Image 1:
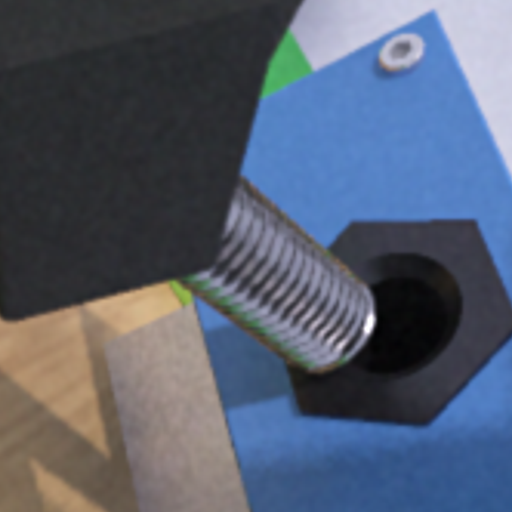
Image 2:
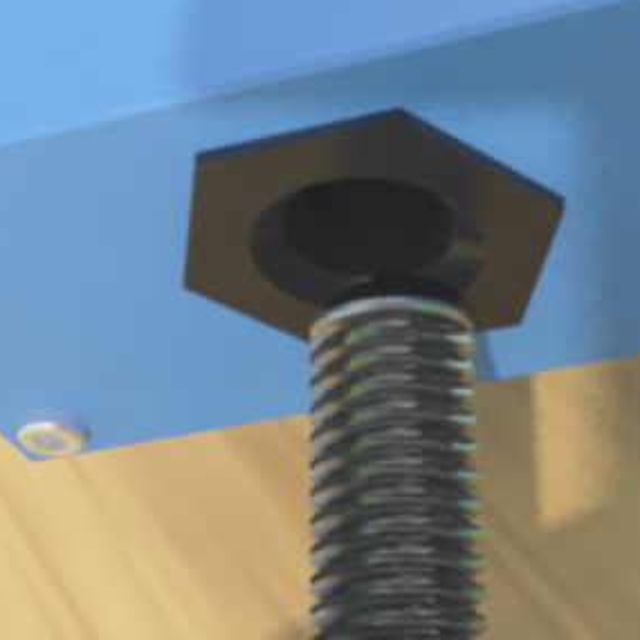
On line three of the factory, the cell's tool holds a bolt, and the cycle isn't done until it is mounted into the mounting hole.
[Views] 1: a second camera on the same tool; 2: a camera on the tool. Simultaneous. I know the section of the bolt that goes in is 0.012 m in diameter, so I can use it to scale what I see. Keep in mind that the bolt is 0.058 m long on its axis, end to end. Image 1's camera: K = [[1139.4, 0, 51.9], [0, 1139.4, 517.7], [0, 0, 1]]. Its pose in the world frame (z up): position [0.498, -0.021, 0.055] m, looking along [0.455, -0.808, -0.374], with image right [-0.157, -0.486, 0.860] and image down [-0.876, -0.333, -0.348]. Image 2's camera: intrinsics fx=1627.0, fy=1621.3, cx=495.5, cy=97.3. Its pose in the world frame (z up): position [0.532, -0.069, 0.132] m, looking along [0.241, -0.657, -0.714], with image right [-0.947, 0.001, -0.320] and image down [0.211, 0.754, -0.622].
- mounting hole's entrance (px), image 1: (386, 316)
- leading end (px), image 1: (328, 325)
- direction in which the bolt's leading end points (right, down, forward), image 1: [0.65, 0.27, 0.71]
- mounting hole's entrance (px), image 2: (367, 250)
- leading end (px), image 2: (392, 325)
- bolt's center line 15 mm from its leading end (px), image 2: (396, 535)
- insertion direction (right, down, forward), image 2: [0.00, -0.75, 0.66]
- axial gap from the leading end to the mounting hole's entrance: 2.3 mm
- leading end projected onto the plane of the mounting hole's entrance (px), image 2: (393, 298)
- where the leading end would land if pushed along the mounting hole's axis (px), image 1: (334, 335)
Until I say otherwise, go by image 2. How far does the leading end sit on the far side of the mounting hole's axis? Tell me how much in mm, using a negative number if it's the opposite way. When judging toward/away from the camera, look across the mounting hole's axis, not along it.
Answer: 5.8
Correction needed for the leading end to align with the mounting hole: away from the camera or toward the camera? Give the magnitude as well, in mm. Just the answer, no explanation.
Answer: toward, 5.8 mm
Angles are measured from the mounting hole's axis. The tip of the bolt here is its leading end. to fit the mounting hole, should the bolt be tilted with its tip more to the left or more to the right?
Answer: right
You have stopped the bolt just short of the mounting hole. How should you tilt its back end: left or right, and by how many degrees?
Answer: Left, 4°
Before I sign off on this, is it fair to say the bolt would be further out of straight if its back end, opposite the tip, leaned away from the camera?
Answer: Yes
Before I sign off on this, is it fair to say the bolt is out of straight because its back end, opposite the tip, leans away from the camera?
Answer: Yes
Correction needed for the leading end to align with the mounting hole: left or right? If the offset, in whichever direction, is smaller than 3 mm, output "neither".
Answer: neither
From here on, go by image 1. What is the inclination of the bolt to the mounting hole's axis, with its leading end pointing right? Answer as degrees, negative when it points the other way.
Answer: 12
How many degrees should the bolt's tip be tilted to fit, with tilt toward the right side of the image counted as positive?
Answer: -12°
